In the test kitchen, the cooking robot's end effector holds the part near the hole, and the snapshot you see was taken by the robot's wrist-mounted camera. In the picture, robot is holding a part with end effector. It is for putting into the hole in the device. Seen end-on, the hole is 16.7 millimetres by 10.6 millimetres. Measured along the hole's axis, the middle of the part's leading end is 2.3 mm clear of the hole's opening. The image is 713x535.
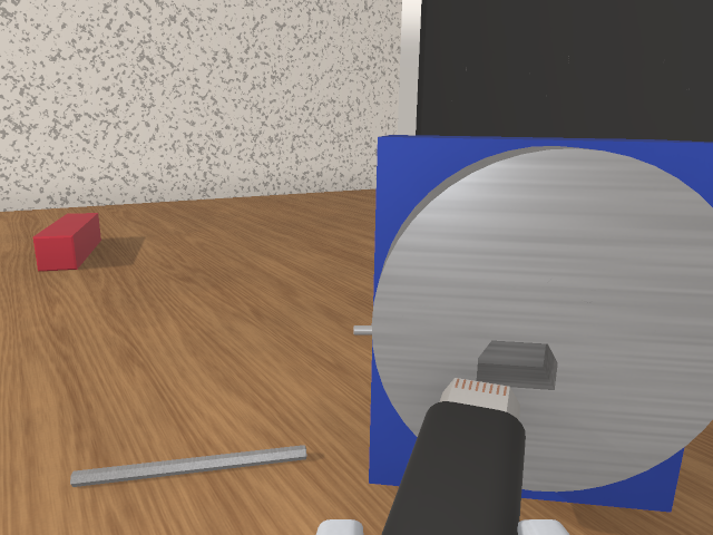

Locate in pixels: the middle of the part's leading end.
[480, 401]
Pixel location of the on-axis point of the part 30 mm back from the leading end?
[458, 503]
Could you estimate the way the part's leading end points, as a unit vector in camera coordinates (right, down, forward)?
[0.33, -0.33, 0.88]
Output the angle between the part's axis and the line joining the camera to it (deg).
34°
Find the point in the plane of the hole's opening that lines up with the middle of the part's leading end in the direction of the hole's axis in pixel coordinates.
[479, 396]
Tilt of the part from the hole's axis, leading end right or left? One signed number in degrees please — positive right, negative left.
+14
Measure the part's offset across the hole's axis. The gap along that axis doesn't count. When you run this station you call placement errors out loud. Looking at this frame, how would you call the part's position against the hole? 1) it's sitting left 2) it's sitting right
1
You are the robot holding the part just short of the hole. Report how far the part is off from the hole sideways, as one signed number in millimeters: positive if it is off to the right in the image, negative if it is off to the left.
-10 mm
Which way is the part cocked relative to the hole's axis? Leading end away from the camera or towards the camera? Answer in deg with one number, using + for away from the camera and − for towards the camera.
-1
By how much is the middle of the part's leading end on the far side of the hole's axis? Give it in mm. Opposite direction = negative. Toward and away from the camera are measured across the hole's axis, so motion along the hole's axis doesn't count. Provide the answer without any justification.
+5
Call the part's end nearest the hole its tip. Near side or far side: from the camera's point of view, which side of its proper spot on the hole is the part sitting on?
Far side
